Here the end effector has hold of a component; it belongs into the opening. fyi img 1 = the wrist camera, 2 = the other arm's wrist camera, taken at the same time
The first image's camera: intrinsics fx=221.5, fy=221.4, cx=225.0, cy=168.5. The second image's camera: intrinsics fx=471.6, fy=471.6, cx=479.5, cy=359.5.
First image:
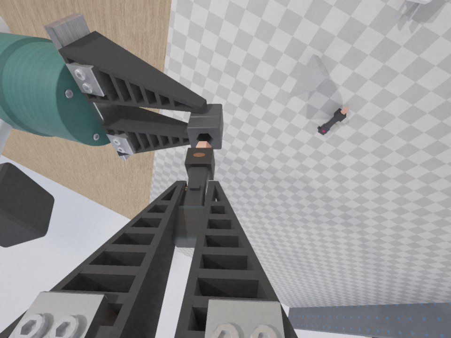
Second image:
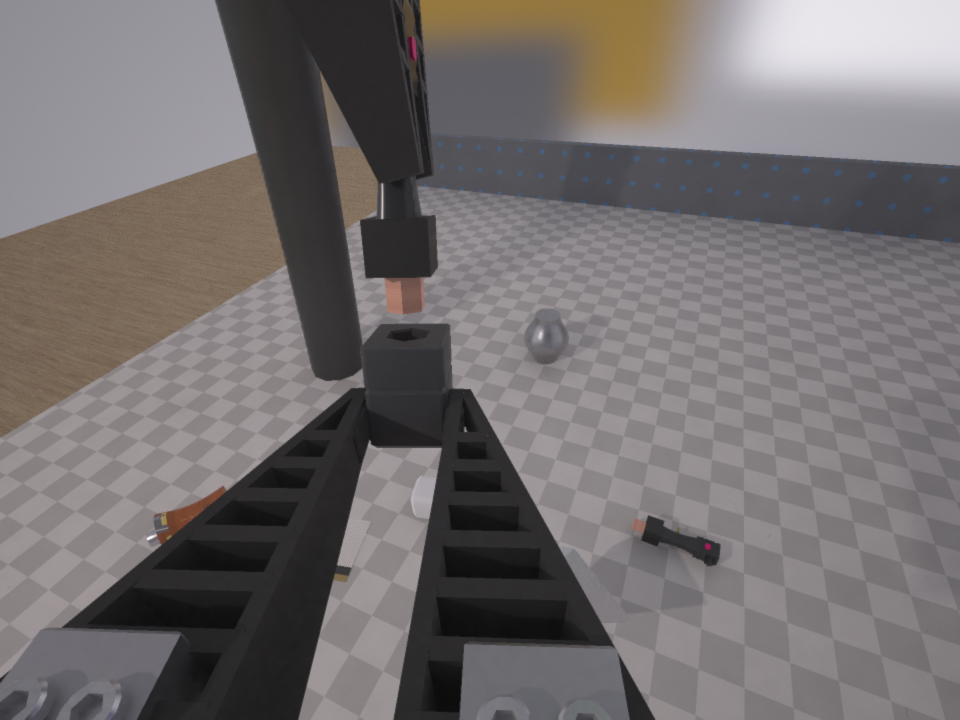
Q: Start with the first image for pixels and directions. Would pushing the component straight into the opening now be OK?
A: Yes. It's lined up and straight, so push it straight in.
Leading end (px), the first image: x=203, y=146
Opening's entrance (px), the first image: x=204, y=139
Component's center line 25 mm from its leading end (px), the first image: x=198, y=181
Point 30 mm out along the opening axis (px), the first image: x=198, y=180
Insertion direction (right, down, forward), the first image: [0.05, -0.76, 0.64]
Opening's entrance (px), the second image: x=408, y=334
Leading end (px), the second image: x=406, y=309
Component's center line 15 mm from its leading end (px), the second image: x=401, y=238
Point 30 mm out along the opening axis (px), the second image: x=398, y=190
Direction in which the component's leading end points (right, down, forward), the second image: [0.02, 0.94, 0.34]
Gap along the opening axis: 6 mm
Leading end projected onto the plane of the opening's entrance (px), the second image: x=408, y=334
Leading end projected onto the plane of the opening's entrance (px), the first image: x=204, y=139
